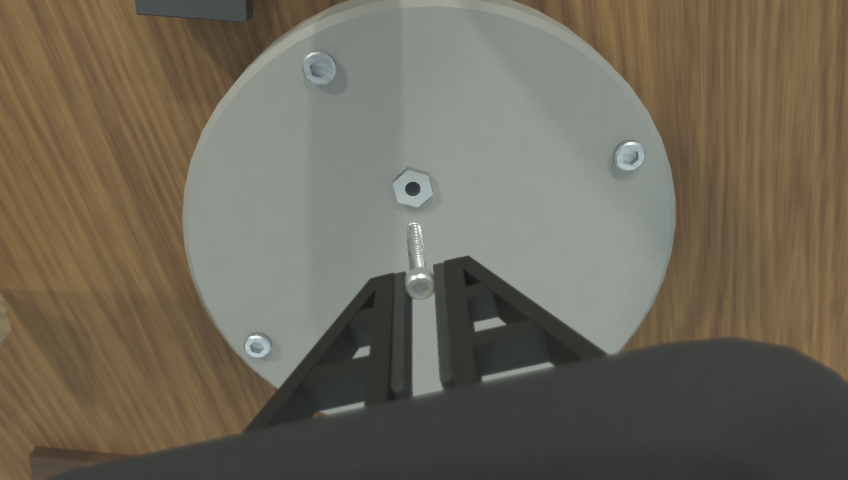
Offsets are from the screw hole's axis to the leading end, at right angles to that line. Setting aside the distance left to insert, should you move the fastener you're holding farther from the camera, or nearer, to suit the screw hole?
Farther

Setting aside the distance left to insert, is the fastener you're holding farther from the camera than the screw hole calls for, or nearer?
Nearer

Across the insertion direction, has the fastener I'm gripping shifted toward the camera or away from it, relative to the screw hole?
It has shifted toward the camera.

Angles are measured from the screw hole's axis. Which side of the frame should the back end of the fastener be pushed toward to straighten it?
Left
